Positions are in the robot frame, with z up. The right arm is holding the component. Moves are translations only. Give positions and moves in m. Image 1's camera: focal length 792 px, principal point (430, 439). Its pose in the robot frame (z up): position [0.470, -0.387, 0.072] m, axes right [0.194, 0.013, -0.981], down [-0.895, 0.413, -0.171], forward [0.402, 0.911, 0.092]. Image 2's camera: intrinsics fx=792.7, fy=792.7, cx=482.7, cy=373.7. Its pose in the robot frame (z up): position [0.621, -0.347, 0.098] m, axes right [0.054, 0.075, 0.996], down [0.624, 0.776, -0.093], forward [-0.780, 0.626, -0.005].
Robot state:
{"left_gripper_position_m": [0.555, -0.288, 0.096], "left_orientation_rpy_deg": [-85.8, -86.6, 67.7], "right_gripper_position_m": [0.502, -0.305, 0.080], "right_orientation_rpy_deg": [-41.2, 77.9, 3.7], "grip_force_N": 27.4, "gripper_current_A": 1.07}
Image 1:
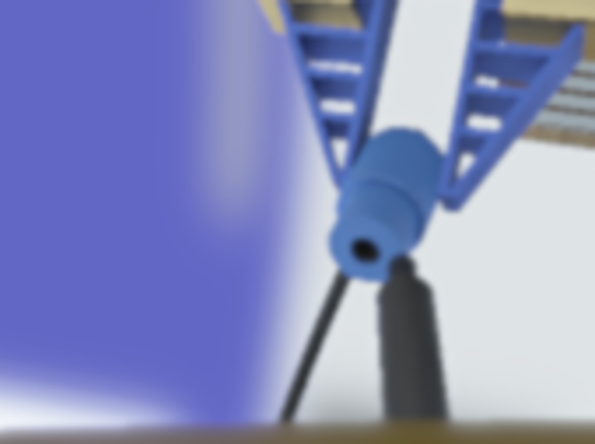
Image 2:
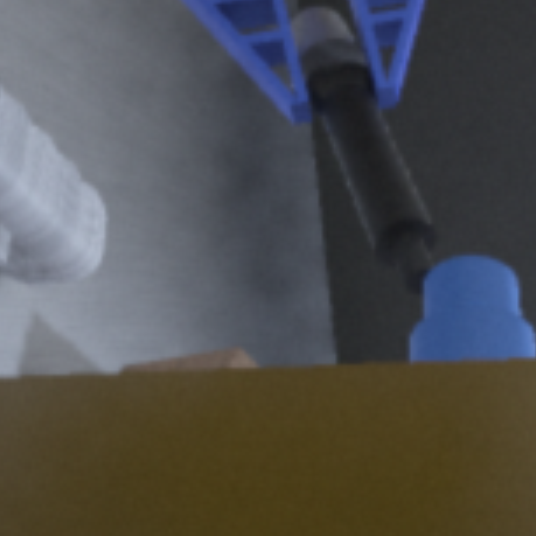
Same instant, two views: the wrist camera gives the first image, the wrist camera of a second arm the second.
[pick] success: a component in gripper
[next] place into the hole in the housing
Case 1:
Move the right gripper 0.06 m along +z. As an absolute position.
[0.502, -0.305, 0.140]

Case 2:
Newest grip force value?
27.4 N
